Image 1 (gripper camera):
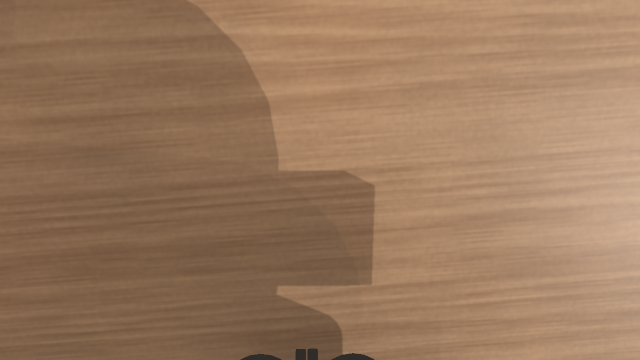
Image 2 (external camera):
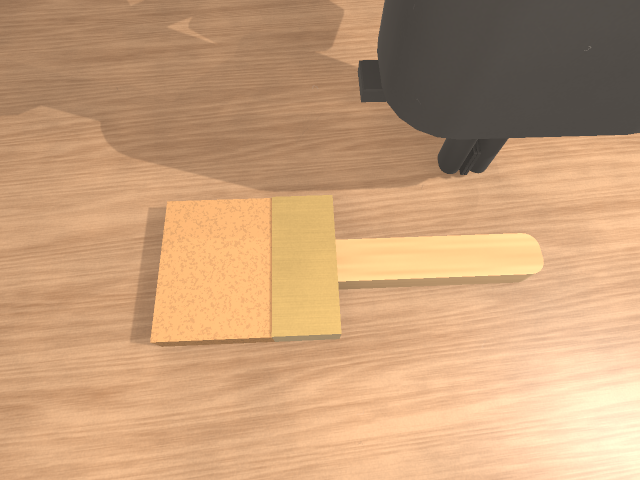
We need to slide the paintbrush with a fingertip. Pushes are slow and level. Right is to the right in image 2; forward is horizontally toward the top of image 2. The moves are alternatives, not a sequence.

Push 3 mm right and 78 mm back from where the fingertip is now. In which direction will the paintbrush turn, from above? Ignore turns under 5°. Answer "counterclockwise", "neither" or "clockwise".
clockwise

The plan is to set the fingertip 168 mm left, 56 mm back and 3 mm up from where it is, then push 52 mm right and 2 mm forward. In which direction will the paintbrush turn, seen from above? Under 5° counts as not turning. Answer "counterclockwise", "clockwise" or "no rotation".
no rotation

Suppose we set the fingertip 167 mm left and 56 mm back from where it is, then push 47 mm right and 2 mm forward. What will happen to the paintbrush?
It slides along with almost no turn.

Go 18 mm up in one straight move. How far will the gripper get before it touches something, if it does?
All the way

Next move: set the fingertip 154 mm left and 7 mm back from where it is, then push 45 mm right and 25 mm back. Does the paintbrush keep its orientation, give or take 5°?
No.

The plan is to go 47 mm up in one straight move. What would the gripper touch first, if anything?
Nothing
